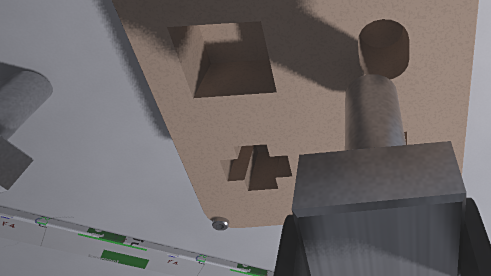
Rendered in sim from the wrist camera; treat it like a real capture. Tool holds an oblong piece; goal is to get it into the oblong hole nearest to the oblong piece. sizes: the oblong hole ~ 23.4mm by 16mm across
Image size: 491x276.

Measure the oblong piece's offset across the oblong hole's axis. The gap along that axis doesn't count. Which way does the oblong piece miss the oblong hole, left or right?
left

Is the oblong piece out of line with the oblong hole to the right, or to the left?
left

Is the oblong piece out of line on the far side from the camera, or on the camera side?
On the far side from the camera, 10.3 mm.

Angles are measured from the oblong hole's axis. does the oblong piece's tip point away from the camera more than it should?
yes

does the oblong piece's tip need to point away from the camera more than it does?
no

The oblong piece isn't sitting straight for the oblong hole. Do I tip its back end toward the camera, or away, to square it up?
Away
